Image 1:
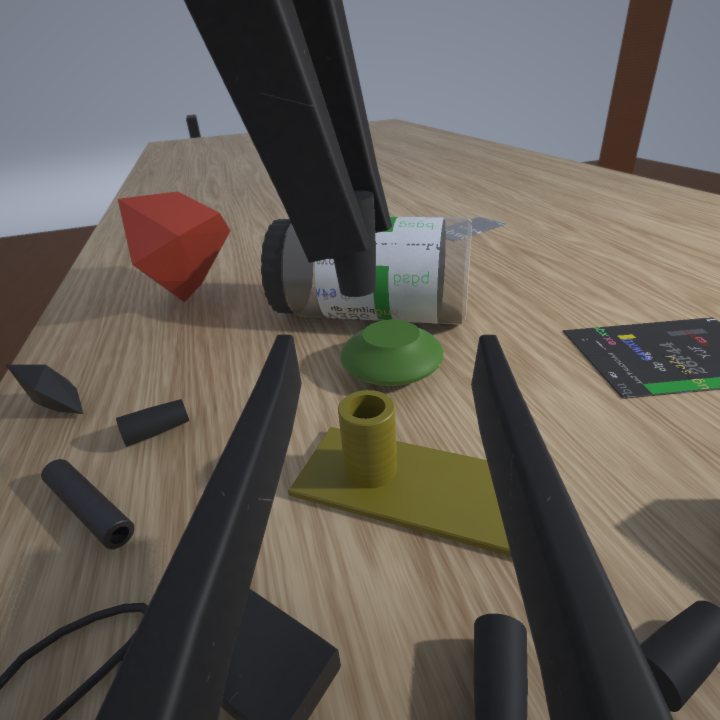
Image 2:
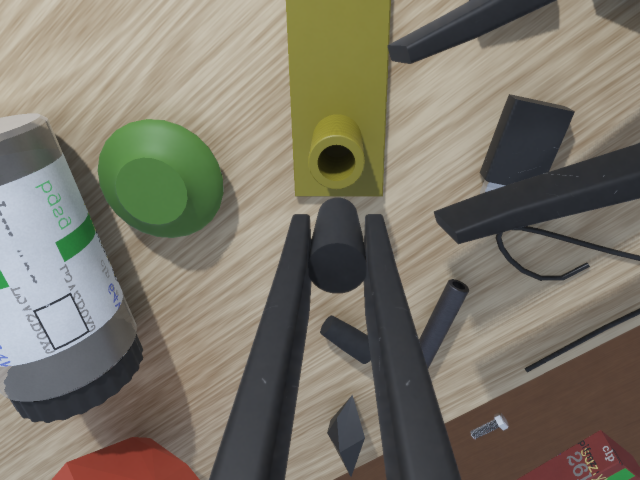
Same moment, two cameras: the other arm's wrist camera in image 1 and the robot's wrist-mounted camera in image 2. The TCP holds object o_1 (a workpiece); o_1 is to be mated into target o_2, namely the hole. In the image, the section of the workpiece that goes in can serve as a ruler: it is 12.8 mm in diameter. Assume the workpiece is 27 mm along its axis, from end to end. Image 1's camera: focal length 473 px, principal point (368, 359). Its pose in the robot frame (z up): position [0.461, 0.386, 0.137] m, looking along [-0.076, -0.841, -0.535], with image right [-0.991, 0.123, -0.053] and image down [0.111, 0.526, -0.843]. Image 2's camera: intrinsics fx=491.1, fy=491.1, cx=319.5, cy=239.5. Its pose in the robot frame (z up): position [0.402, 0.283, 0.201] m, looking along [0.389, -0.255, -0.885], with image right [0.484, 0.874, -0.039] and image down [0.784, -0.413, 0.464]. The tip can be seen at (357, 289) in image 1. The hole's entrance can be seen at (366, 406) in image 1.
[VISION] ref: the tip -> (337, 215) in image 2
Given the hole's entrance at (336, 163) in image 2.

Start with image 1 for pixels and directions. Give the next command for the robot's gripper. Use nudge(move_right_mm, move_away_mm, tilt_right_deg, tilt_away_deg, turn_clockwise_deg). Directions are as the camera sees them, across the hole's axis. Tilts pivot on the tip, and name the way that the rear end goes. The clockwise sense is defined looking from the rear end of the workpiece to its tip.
nudge(0.0, 0.8, 2, 0, 0)
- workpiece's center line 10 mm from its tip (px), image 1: (354, 257)
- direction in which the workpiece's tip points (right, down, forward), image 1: [0.08, 0.84, 0.53]
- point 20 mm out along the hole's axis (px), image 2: (335, 183)
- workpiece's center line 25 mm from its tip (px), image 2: (337, 264)
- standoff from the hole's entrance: 45.0 mm
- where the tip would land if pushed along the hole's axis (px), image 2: (338, 162)
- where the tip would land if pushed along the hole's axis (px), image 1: (366, 407)

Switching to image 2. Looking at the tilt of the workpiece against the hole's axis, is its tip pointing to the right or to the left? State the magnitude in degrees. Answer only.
left, 0.3°
